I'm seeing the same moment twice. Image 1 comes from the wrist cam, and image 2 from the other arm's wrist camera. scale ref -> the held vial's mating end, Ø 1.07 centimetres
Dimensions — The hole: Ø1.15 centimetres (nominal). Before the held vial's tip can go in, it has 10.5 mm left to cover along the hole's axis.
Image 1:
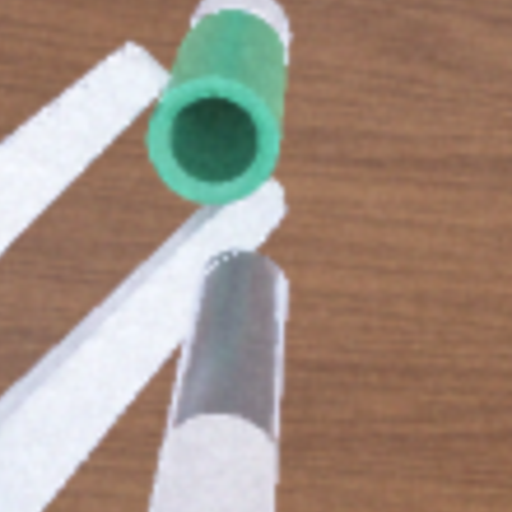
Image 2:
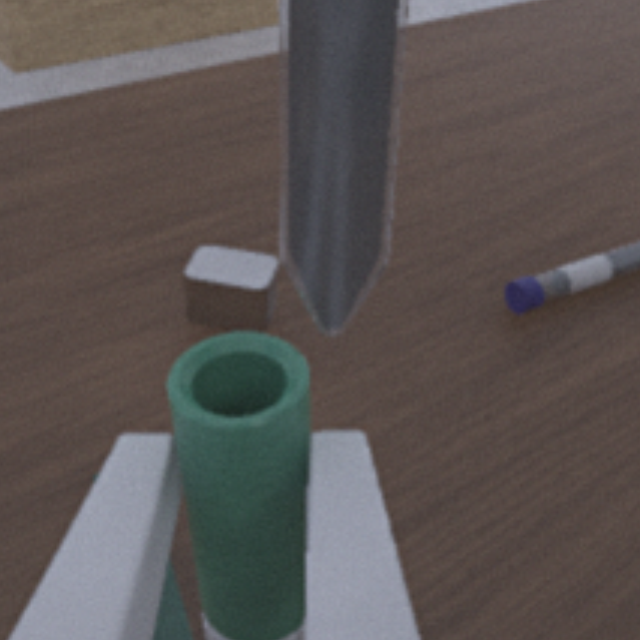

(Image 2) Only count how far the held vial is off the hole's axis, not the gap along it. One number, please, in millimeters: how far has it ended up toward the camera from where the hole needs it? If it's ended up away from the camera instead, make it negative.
+5 mm

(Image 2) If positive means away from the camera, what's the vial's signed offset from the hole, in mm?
-5 mm

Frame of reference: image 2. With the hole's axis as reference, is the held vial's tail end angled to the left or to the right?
right

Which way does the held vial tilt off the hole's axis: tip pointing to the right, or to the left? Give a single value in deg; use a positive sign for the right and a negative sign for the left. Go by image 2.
-1.9

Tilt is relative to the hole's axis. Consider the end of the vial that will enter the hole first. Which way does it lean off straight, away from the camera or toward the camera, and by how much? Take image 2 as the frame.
Away from the camera, 2.3°

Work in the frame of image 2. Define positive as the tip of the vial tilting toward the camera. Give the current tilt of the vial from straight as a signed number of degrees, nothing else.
-2.3
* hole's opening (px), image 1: [213, 143]
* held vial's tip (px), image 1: [245, 256]
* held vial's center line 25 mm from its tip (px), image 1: [232, 354]
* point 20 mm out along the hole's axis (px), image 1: [200, 195]
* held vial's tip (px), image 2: [332, 328]
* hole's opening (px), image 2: [238, 374]
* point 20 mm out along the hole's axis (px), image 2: [225, 232]
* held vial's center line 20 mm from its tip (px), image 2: [337, 165]
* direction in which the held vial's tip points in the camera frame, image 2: [-0.02, 0.80, 0.60]
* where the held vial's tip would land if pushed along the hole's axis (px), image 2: [332, 400]
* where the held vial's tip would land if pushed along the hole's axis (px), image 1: [249, 226]

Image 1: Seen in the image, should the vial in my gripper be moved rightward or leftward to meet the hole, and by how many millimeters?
Leftward, 6 mm

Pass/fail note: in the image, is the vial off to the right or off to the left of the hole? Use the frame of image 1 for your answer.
Off to the right
